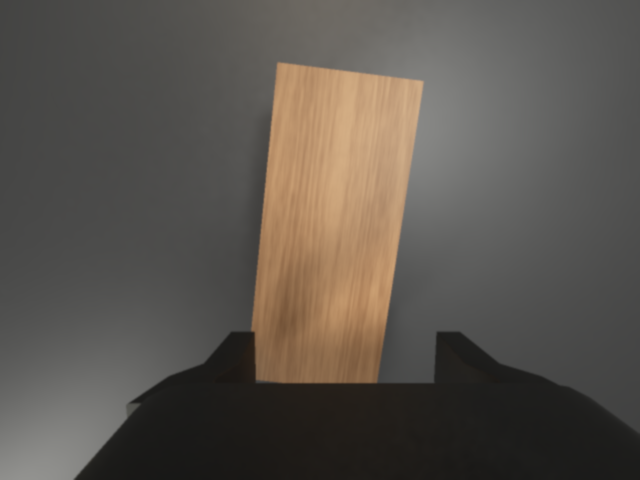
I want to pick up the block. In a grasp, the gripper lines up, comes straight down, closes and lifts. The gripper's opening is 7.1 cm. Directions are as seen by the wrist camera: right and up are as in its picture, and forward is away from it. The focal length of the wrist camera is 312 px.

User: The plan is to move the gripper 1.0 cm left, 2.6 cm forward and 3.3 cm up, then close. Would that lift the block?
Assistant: Yes

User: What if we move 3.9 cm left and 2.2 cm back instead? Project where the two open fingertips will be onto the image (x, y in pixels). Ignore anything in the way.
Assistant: [121, 382] and [341, 383]

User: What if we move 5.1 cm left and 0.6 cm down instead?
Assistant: [126, 373] and [305, 373]

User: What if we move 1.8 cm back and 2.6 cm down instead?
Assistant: [244, 452] and [454, 452]

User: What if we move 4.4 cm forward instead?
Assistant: [272, 326] and [404, 326]

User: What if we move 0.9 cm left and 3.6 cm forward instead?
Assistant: [252, 330] and [391, 330]

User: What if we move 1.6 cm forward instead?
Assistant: [262, 343] and [422, 343]

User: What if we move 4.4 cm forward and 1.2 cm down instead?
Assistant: [272, 349] and [404, 349]

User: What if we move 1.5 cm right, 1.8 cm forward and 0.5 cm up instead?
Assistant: [297, 330] and [454, 330]
